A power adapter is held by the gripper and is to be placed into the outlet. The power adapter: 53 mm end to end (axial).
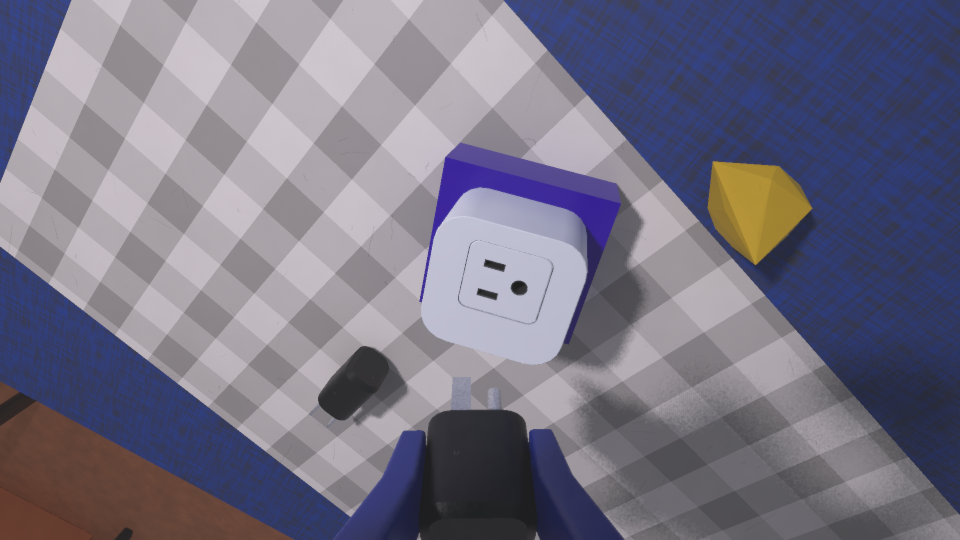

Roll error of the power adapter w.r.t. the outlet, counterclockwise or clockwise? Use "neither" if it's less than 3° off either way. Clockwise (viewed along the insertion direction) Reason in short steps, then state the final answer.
Across its tip, its midline runs from (453, 391) to (500, 391)
Matched to the outlet, that would run from (453, 388) to (499, 394)
So it's rolled about 12° counterclockwise
Answer: counterclockwise
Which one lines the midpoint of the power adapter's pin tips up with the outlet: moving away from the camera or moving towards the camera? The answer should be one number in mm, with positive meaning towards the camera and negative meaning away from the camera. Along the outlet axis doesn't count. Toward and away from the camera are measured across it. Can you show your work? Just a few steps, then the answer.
Tip at (477, 391), outlet at (504, 283)
Gap along the axis ≈ 29.6 mm
Pushed straight in, it lands at (490, 343)
Its miss has a component of 60.6 px away from the camera
Scale that way ≈ 2.17 px/mm
Offset = 60.6 / 2.17 = 27.9 mm
Answer: 27.9
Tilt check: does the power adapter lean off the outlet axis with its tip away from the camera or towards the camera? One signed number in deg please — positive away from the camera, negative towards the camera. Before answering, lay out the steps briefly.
If it were straight, the power adapter would be seen about 42° from end-on
It's seen about 44° from end-on
Its tail end leans 44 - 42 = 2° away from the camera, so its tip points towards the camera
Answer: -2
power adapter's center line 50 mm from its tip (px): (478, 528)
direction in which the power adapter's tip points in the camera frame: [-0.01, -0.50, 0.87]
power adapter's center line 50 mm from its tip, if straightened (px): (440, 518)
